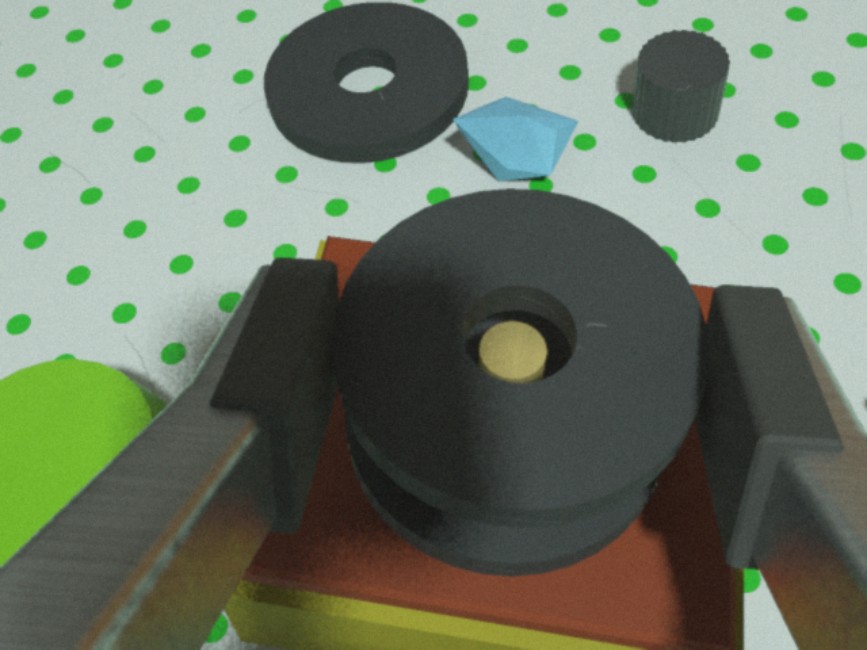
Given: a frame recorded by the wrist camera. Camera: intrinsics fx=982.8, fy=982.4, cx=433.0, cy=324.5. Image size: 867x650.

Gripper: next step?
It's lined up and straight, so push it straight on.
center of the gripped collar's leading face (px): (516, 356)
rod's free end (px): (513, 349)
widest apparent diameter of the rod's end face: 67 px
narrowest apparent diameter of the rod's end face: 57 px
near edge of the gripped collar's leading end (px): (498, 526)
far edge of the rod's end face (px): (516, 321)
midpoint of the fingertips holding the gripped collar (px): (518, 332)
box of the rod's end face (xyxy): [479, 321, 546, 378]
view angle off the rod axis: 31°
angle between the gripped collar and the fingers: 66°
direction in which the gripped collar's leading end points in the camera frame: [0.01, 0.54, 0.84]

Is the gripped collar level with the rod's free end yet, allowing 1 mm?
yes
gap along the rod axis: 0 mm
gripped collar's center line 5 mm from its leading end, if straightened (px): (519, 336)
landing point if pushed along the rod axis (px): (516, 356)
